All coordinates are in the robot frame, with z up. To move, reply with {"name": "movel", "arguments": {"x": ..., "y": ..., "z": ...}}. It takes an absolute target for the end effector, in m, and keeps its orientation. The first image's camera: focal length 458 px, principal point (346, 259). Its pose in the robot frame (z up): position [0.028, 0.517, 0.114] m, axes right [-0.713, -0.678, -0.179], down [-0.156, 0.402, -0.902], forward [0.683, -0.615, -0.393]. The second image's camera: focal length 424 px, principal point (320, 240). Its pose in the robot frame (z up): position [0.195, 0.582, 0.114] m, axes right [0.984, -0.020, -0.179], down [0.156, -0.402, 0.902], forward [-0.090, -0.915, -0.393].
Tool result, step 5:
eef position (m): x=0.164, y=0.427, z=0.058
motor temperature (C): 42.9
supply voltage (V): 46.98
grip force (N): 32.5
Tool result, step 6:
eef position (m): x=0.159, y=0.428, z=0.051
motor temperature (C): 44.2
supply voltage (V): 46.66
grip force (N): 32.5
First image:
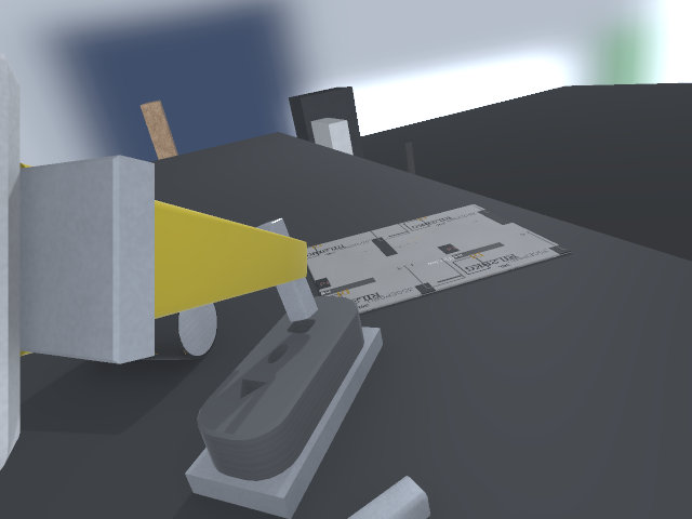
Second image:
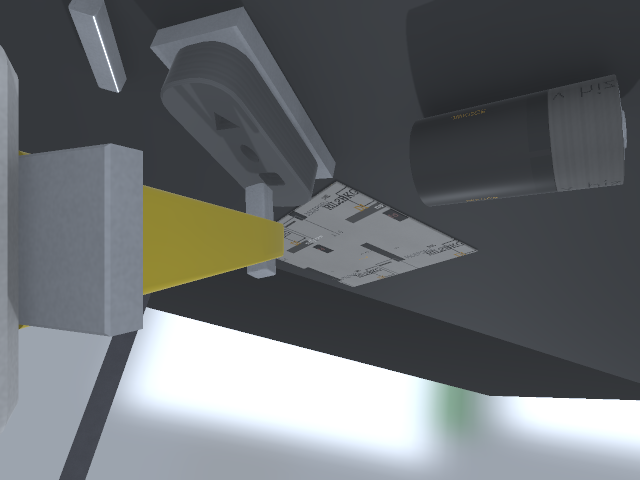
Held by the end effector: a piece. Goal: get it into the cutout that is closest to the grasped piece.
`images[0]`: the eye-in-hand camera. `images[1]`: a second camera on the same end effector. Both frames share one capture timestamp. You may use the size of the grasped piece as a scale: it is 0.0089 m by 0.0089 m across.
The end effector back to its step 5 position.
{"name": "movel", "arguments": {"x": 0.164, "y": 0.427, "z": 0.058}}

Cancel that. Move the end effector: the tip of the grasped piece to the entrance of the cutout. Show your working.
Now at x=0.159, y=0.428, z=0.051
Move by x=0.004, y=0.000, z=-0.006
x: 0.159 + 0.004 = 0.163
y: 0.428 + 0.000 = 0.428
z: 0.051 - 0.006 = 0.045
So: {"name": "movel", "arguments": {"x": 0.163, "y": 0.428, "z": 0.045}}
